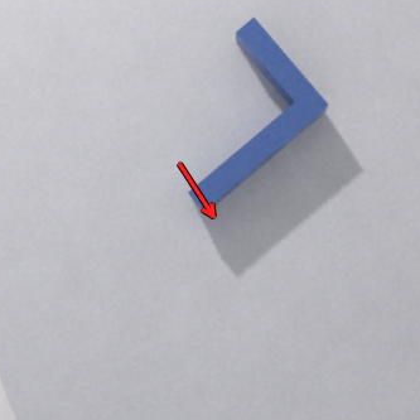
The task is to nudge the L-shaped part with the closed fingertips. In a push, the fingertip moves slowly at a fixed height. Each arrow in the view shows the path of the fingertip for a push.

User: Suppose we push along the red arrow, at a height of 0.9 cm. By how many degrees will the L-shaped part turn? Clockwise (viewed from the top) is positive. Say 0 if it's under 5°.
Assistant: -16
